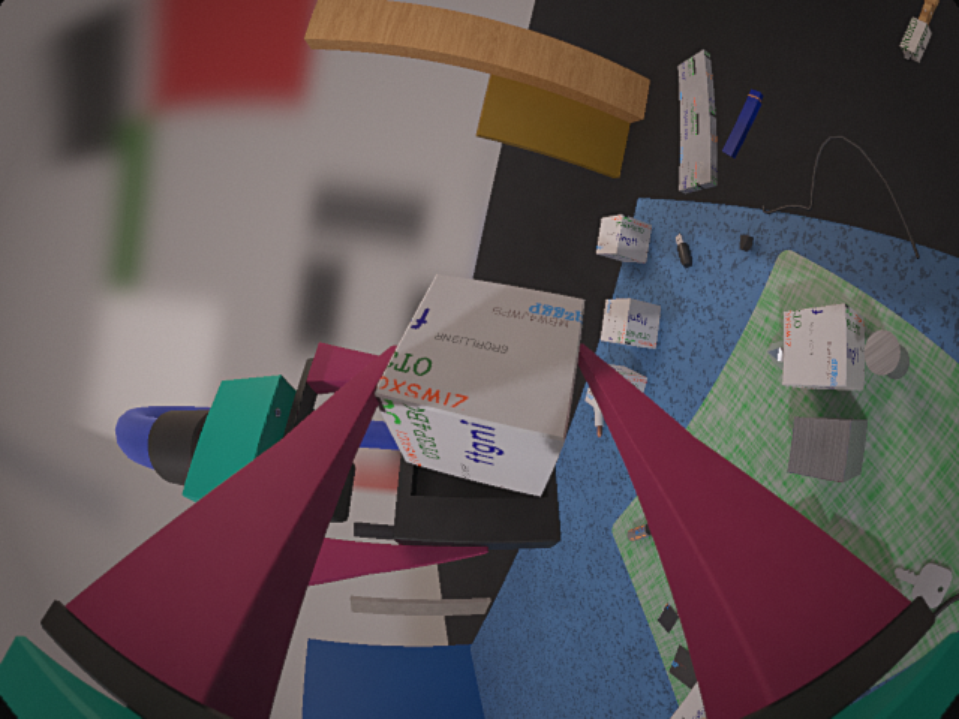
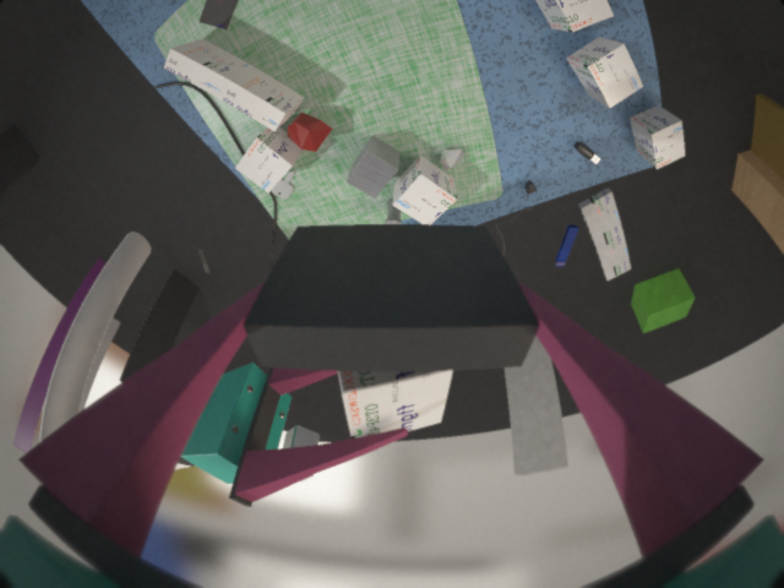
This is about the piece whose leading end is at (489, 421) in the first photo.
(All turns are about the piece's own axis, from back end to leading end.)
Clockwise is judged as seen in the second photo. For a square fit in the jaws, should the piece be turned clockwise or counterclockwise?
Clockwise

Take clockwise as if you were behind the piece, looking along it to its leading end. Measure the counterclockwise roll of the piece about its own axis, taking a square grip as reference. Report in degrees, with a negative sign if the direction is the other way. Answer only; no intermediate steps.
-15

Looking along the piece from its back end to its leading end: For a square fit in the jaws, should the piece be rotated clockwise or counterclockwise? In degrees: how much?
Counterclockwise, 15°
